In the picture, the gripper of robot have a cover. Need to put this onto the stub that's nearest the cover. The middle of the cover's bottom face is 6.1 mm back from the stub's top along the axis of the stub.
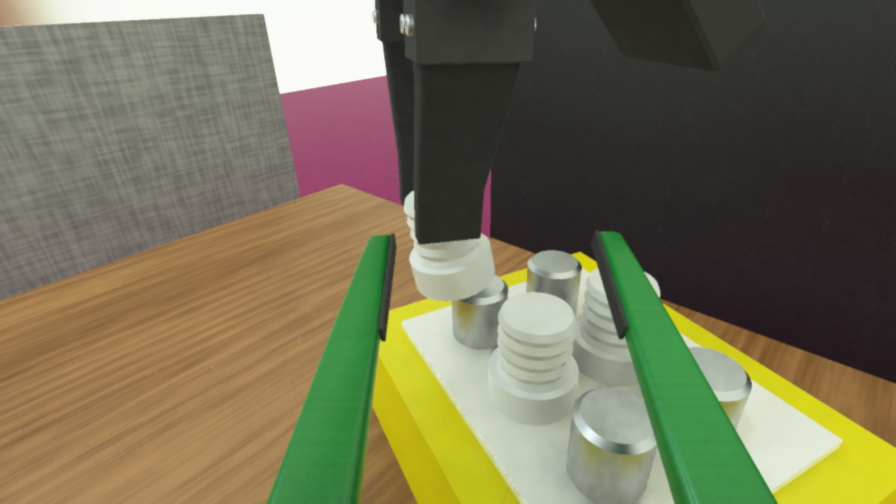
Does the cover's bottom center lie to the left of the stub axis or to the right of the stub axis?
Left
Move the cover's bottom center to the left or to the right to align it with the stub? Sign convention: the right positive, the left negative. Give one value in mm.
10.4
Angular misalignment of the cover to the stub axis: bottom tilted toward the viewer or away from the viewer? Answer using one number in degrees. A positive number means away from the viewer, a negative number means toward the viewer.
3
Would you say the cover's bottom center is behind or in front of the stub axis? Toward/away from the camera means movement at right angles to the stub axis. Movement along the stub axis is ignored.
In front
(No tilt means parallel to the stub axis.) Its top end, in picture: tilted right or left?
left
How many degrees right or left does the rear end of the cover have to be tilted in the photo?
9° right.
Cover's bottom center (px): [455, 276]
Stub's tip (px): [479, 284]
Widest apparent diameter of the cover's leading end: 79 px
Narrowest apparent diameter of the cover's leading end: 45 px
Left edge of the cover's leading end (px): [416, 282]
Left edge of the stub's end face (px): [455, 284]
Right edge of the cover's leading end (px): [494, 270]
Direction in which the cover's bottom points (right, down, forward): [0.19, 0.84, 0.51]
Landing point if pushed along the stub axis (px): [455, 288]
